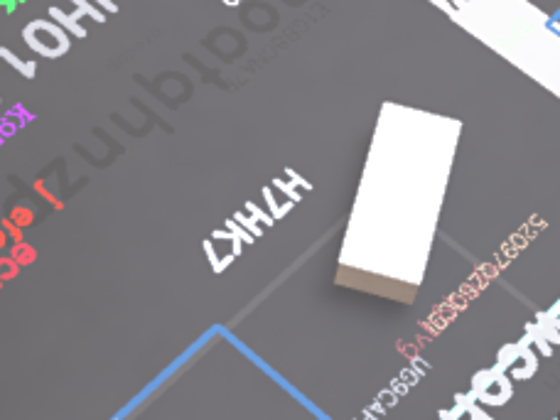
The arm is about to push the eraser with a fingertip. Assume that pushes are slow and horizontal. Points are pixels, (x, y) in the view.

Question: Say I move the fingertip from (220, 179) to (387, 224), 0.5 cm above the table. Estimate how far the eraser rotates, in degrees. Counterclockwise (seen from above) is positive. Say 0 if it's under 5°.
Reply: 25
